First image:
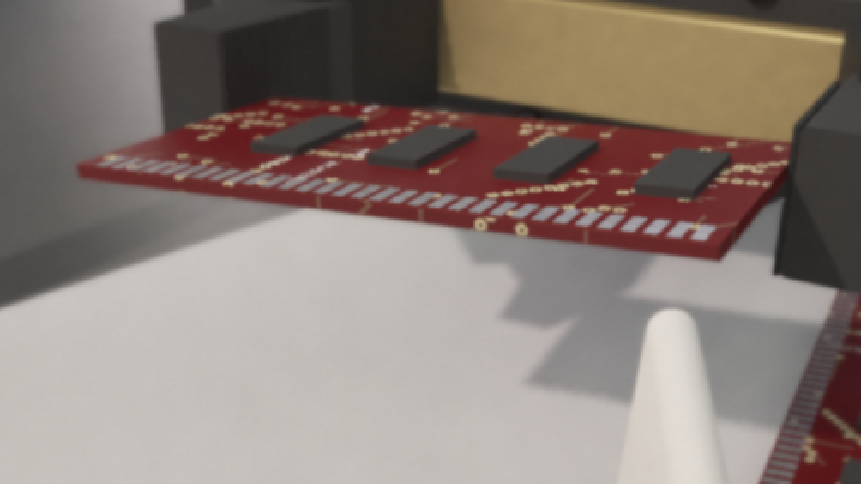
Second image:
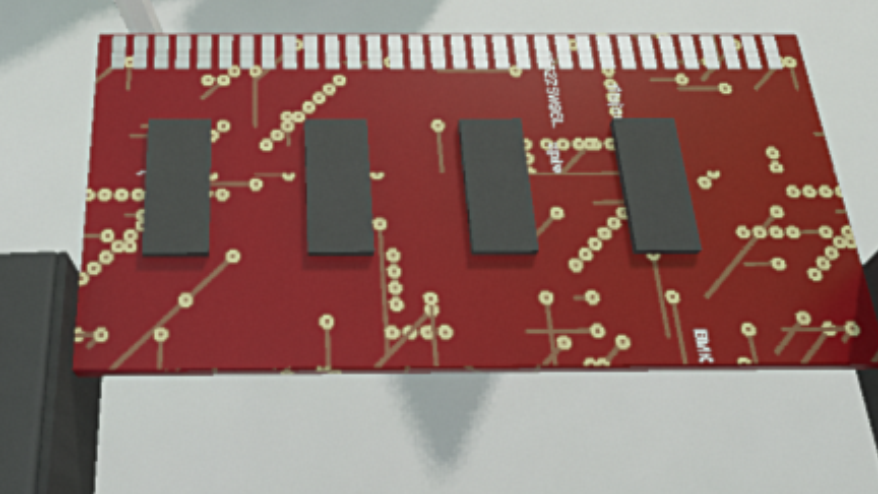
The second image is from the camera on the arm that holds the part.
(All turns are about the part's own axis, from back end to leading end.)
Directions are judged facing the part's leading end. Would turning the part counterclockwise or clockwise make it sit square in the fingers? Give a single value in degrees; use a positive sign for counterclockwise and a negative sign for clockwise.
-4.6

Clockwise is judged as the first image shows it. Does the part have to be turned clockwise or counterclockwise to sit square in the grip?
Clockwise

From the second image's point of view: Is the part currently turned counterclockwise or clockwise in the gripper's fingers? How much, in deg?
Clockwise, 4.6°
